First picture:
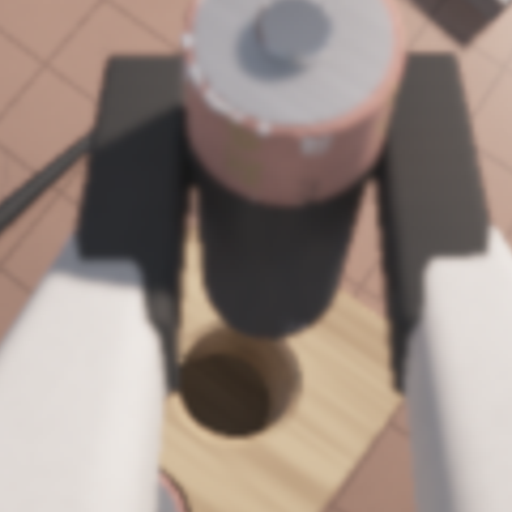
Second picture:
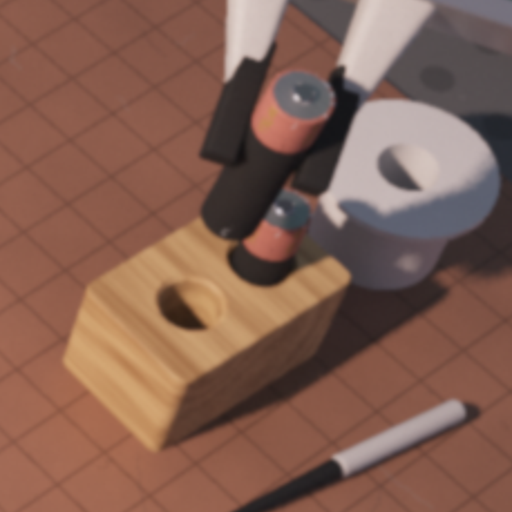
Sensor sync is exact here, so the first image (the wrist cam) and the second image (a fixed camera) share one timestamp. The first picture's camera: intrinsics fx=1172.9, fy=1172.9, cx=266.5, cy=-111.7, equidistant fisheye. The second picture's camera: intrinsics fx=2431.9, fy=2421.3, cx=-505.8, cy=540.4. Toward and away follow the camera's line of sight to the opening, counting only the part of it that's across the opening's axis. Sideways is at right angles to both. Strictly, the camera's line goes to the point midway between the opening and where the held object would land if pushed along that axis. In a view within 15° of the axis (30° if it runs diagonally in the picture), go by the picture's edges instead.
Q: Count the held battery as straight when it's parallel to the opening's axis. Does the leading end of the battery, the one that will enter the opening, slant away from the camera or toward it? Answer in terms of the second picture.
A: away

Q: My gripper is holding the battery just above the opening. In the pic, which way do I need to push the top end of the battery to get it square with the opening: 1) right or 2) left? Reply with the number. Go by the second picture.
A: 2

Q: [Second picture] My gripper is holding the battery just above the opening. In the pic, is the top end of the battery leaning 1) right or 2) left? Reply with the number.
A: 1

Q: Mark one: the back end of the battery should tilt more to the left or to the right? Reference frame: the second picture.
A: left

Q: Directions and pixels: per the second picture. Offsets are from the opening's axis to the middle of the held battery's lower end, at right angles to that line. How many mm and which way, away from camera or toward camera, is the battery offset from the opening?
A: 6 mm toward the camera.

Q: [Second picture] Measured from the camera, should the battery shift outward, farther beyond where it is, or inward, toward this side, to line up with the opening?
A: Outward

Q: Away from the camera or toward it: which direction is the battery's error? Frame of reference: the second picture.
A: Toward the camera.
